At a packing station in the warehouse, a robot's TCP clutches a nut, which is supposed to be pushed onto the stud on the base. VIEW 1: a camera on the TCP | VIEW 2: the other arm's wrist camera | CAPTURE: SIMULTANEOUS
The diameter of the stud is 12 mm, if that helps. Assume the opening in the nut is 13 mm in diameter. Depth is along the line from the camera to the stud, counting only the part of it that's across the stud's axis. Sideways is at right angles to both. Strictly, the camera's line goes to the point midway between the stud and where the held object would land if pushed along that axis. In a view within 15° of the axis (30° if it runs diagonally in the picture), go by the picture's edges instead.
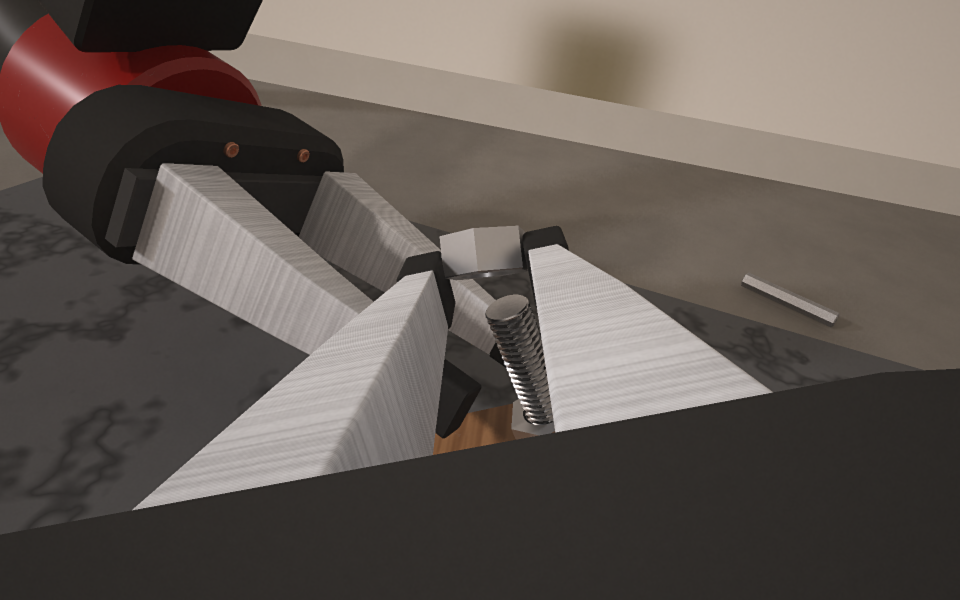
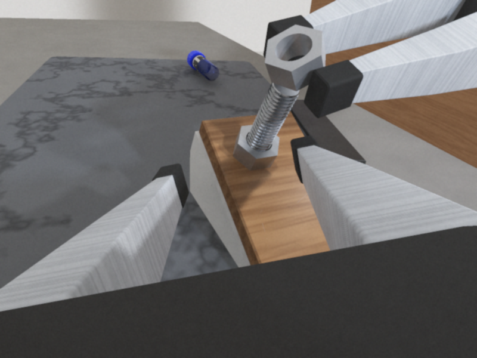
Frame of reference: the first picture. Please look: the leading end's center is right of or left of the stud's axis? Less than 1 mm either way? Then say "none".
Left
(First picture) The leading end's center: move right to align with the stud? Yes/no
Yes
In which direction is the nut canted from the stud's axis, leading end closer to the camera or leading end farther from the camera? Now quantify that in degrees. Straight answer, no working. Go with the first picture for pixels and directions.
Closer, 30°
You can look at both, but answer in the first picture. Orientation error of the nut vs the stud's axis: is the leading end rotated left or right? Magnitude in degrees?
Left, 15°
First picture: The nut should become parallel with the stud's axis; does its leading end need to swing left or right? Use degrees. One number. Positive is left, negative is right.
-15
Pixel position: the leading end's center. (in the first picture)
(487, 274)
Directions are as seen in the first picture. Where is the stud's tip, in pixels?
(506, 306)
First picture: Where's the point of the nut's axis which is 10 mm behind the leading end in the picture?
(483, 234)
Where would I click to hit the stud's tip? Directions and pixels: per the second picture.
(286, 85)
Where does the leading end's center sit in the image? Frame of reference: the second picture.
(298, 68)
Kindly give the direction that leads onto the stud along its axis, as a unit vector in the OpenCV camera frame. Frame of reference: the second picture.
[-0.26, 0.53, 0.80]
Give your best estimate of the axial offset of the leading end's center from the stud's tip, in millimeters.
10 mm
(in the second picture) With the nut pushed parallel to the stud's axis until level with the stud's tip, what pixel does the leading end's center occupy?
(288, 88)
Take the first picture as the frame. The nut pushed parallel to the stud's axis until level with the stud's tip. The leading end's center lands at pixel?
(500, 308)
